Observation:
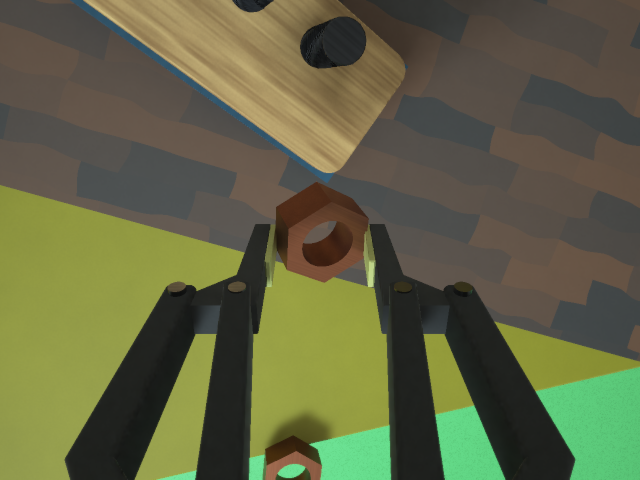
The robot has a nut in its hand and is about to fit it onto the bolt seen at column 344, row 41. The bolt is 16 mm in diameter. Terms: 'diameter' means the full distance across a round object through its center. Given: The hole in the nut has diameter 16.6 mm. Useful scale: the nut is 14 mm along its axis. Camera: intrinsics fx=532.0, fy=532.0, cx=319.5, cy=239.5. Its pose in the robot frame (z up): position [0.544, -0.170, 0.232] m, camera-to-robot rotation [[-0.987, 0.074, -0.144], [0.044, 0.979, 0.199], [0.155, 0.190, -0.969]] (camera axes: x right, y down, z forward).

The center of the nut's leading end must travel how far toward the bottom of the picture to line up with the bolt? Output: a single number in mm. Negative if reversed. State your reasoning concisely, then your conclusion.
Leading end at x=313, y=222, bolt at x=344, y=41
Gap along the axis ≈ 16.9 mm
Pushed straight on, it lands at x=301, y=210
Its miss has a component of 175.2 px toward the bottom of the picture
Scale that way ≈ 2.97 px/mm
Offset = 175.2 / 2.97 = 59.0 mm
So: -59.0
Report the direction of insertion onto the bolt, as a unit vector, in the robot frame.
[0.11, -0.09, -0.99]
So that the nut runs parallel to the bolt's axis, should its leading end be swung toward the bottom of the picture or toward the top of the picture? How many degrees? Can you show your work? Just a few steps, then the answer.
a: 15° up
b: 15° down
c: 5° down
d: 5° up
Leading end at x=313, y=222
10 mm back along its center line: x=323, y=238
If it were straight, that would be at x=321, y=229
The difference has a component of 8.3 px toward the bottom of the picture
At about 3.18 px/mm, that's 8.3 / 3.18 = 2.6 mm
Its tail end leans asin(2.6 / 10) = 15° that way, so its leading end points toward the top of the picture
So: b
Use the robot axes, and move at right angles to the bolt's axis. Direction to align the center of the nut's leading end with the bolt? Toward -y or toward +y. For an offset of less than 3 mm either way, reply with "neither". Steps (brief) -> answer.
Move toward the bottom of the picture ≈ -59.0 mm, along [0.29, 0.96, -0.05]
Move away from the viewer ≈ 0.2 mm, along [-0.95, 0.28, -0.13]
y: -59.0 × 0.96 + 0.2 × 0.28 = -56.6 mm
So: -y
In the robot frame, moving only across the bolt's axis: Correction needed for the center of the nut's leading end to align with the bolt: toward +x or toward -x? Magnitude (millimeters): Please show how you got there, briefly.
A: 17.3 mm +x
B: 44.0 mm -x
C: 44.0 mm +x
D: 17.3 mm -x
Move toward the bottom of the picture ≈ -59.0 mm, along [0.29, 0.96, -0.05]
Move away from the viewer ≈ 0.2 mm, along [-0.95, 0.28, -0.13]
x: -59.0 × 0.29 + 0.2 × -0.95 = -17.3 mm
So: D
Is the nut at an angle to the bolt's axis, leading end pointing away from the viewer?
no
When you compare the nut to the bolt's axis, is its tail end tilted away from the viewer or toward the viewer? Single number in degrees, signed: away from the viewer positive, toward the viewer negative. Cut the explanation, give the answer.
+9
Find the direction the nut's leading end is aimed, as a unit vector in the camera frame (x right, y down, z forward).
[-0.34, -0.53, 0.78]
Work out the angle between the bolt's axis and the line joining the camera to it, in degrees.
19
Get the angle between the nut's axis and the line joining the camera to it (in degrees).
37
